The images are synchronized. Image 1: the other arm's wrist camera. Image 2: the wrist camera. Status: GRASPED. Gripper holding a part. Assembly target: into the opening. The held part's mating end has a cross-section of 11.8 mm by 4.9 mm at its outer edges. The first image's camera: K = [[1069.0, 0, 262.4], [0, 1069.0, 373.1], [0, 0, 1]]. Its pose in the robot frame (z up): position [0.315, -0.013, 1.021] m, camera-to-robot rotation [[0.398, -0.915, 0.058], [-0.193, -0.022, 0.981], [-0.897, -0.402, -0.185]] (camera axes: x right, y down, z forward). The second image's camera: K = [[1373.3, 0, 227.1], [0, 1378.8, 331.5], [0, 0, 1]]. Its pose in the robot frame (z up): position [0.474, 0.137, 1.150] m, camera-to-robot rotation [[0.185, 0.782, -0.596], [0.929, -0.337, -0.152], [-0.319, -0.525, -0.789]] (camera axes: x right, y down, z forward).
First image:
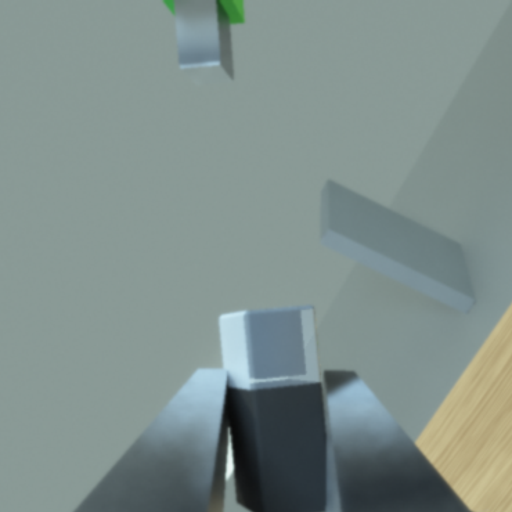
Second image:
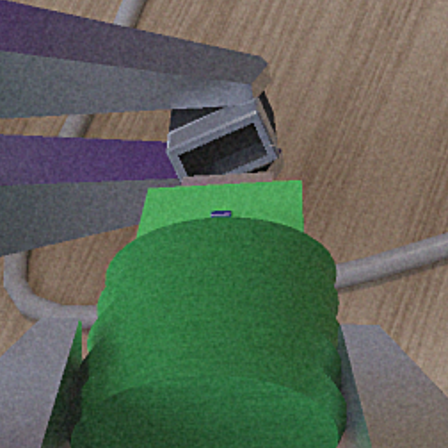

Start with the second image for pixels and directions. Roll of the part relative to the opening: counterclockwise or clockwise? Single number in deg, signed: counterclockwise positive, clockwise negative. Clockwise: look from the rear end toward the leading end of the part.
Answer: -20.0
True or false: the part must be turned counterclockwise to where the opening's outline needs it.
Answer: True
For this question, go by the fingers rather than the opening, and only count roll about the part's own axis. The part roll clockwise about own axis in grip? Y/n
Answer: no
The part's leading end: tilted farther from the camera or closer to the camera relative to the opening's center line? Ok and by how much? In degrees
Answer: 1.5 degrees closer
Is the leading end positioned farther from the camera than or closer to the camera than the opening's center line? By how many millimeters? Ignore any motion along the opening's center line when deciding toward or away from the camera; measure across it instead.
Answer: 4.4 mm closer
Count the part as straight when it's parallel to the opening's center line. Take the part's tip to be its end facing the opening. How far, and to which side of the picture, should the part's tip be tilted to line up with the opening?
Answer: 2.5° to the left
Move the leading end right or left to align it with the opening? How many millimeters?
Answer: 0.9 mm left
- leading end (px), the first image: (208, 75)
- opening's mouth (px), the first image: (264, 310)
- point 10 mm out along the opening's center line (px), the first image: (256, 227)
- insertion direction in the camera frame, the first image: [0.09, 0.99, 0.04]
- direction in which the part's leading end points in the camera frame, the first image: [0.07, 0.99, 0.09]
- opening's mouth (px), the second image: (222, 155)
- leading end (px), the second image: (229, 191)
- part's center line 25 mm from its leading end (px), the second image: (221, 268)
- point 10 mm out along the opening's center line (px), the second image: (222, 176)
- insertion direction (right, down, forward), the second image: [0.00, -0.42, 0.91]
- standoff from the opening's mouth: 29.0 mm
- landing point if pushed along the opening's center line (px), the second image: (228, 126)
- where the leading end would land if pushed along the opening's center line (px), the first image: (230, 313)
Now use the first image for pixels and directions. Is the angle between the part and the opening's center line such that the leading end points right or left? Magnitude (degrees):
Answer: 1.0 degrees left
